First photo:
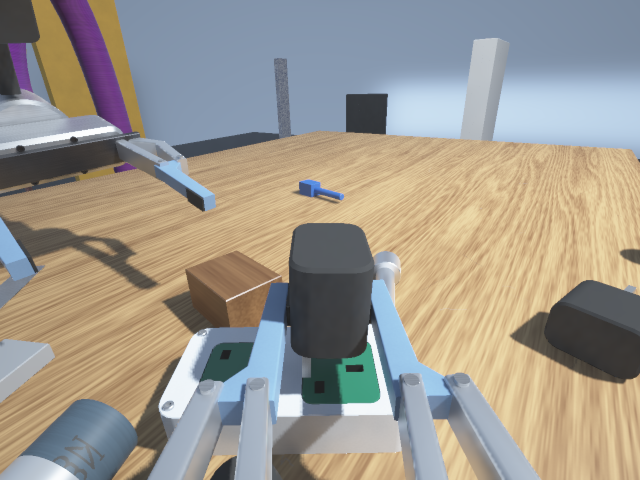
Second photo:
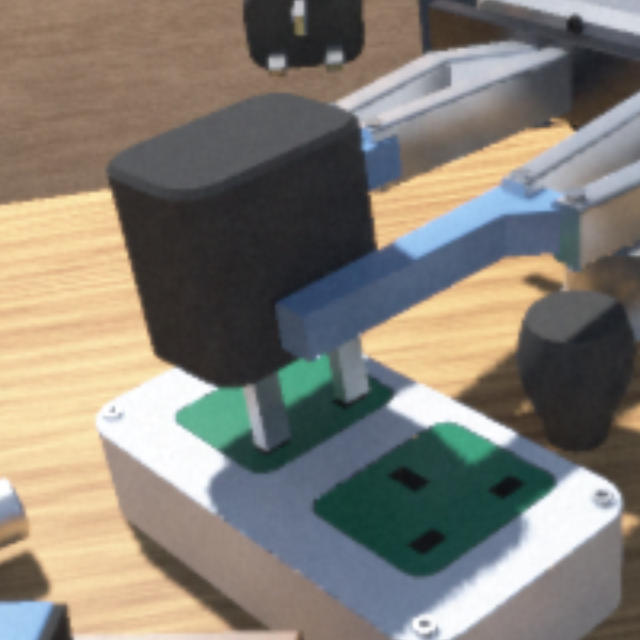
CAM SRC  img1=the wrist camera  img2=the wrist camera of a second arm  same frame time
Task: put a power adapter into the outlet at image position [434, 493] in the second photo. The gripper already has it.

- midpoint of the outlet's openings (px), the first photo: x=239, y=370
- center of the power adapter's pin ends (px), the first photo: x=326, y=355
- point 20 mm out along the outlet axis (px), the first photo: x=234, y=337
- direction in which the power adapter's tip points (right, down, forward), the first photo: [-0.01, 0.90, 0.43]
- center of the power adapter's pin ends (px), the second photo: x=285, y=403
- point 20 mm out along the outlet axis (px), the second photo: x=426, y=412
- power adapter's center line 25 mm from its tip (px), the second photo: x=265, y=302
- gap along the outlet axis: 0.50 cm
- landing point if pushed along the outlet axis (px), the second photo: x=288, y=422
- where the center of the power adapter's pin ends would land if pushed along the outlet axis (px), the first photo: x=326, y=363
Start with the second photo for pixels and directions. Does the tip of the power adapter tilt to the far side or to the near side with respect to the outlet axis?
near side
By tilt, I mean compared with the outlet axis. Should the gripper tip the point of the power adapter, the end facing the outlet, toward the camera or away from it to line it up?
Away from it
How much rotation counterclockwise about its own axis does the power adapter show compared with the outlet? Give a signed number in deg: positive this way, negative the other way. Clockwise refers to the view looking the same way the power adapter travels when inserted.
+1
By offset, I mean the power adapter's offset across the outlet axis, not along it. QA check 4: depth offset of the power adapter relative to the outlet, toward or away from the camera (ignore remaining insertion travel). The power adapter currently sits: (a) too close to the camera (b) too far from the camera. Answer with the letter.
b
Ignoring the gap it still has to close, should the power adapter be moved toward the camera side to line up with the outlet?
Yes
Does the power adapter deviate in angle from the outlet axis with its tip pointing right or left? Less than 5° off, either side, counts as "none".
none
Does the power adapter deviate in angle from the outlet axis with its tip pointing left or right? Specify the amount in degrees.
1° right
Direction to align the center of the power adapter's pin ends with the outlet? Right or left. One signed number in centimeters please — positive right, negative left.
+2.80
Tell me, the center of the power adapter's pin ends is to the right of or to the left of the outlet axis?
left
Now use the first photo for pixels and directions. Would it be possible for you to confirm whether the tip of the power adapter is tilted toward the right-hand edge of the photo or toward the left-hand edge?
It is tilted toward the left-hand edge.
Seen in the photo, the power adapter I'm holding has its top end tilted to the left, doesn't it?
No
